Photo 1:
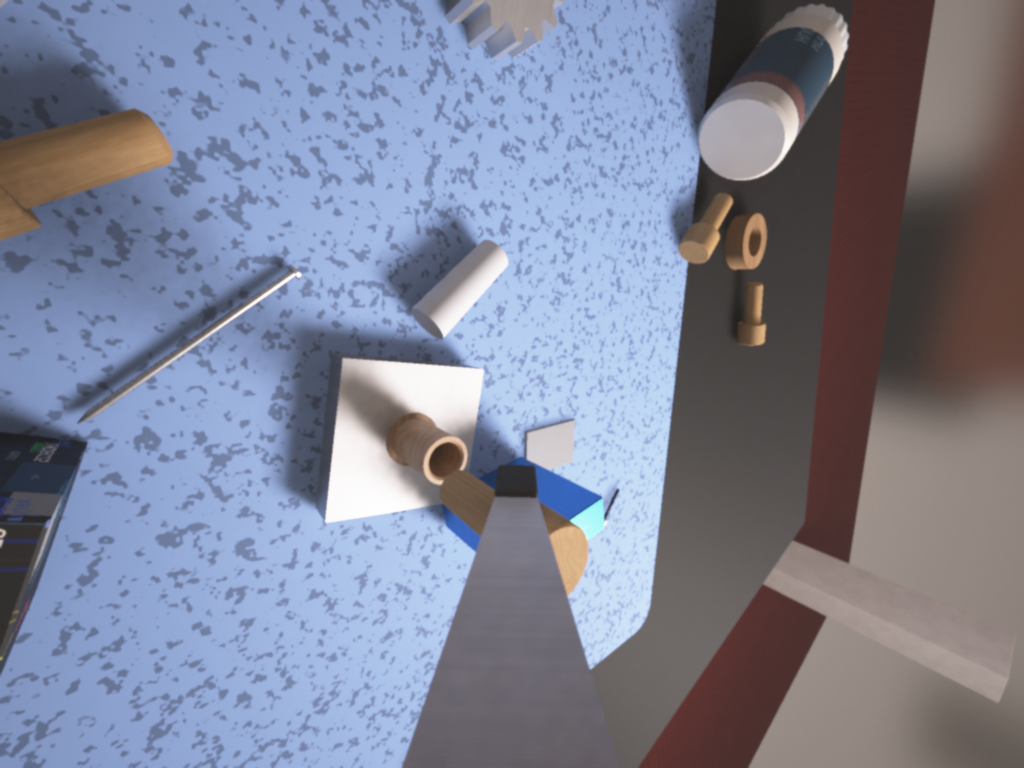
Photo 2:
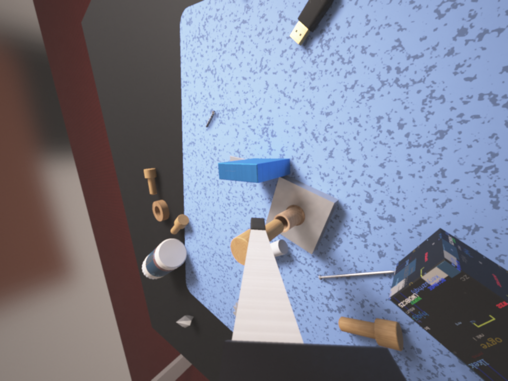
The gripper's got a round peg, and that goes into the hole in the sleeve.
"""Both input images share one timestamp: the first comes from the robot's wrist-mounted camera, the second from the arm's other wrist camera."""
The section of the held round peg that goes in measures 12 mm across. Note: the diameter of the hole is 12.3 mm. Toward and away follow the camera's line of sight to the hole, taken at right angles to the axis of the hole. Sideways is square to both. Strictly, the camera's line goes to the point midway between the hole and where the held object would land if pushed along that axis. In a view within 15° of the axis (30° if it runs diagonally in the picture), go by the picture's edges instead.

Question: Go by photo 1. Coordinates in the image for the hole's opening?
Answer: [446, 460]

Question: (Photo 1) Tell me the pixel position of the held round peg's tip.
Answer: [454, 486]

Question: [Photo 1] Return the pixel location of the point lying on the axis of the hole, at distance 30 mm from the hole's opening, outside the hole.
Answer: [501, 495]

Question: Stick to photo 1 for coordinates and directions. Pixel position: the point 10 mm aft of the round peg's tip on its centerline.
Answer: [471, 499]

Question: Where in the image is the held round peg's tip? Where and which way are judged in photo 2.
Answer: [278, 225]

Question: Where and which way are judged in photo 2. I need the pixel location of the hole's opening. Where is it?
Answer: [281, 223]

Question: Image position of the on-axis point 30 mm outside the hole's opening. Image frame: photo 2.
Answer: [260, 235]

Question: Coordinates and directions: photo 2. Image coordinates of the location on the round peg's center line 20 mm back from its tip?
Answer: [264, 235]

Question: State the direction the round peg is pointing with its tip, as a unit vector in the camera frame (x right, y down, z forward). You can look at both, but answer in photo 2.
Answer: [0.59, -0.22, 0.78]

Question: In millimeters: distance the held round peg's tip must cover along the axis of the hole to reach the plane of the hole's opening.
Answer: 12 mm

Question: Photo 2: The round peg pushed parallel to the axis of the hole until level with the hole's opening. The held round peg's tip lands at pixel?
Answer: [285, 221]

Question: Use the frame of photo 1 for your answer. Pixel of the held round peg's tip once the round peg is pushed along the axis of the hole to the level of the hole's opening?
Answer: [436, 473]

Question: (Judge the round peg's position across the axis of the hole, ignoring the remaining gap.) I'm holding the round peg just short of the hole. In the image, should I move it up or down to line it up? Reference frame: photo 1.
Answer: up

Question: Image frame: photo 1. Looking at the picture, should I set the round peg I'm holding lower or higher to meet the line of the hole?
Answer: higher

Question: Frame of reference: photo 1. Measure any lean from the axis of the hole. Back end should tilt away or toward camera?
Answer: away

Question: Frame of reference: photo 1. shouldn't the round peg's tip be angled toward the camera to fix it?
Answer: yes

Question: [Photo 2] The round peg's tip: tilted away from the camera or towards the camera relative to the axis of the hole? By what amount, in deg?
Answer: 1 deg away
